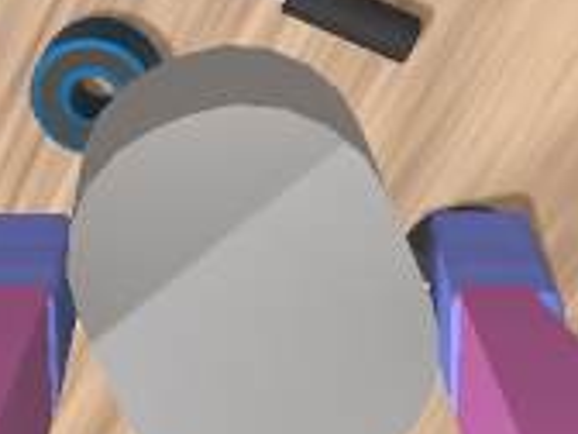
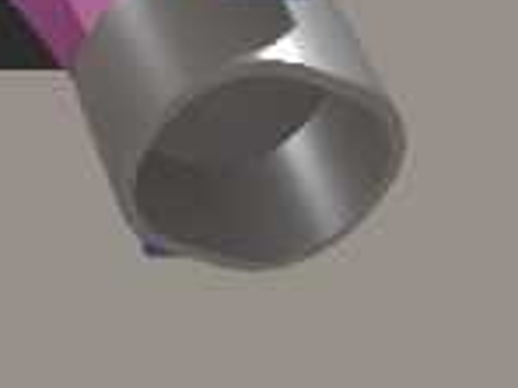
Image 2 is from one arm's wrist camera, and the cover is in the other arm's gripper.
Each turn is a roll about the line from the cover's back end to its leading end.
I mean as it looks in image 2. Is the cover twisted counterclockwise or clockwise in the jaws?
clockwise
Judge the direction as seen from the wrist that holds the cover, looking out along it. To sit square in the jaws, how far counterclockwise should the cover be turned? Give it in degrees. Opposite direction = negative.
-21
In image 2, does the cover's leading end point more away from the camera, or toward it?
toward
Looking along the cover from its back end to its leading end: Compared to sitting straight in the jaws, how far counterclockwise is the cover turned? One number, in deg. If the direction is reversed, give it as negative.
21
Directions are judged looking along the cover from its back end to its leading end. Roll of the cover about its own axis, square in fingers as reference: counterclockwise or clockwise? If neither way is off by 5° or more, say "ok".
counterclockwise
